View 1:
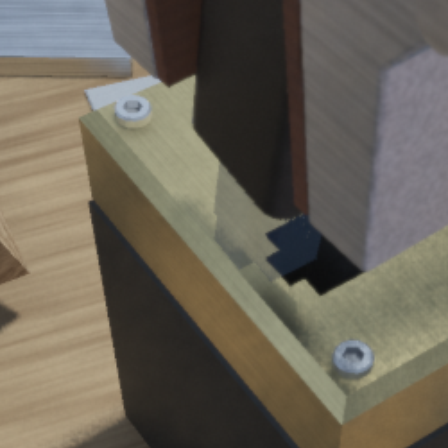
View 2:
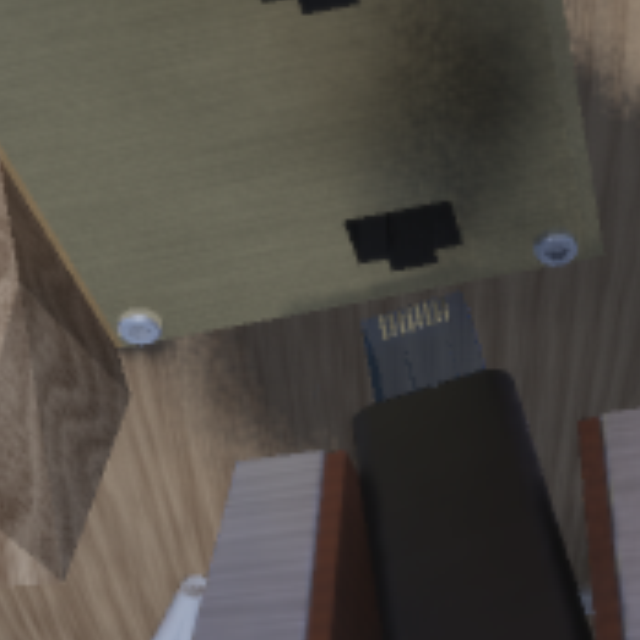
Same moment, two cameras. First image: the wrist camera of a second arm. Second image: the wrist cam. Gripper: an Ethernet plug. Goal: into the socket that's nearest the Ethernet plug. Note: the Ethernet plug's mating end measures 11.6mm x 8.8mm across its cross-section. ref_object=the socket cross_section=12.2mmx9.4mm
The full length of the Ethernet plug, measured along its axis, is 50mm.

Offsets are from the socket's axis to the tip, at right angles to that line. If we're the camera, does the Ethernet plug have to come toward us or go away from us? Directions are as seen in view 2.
toward us

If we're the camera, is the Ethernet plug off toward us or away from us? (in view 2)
away from us

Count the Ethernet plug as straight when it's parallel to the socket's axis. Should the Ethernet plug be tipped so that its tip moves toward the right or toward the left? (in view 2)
Its tip should move toward the right.

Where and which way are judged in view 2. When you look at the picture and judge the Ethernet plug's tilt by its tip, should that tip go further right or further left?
The tip should go further right.

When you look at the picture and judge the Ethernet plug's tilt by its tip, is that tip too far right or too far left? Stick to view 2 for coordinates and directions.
The tip is too far left.

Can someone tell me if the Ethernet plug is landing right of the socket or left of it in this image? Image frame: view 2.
It's landing right of it.

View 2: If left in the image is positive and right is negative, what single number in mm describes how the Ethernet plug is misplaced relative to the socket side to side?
-1 mm

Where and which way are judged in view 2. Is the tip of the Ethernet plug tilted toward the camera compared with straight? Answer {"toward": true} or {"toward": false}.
{"toward": false}

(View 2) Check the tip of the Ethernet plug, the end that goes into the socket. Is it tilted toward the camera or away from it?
Away from it
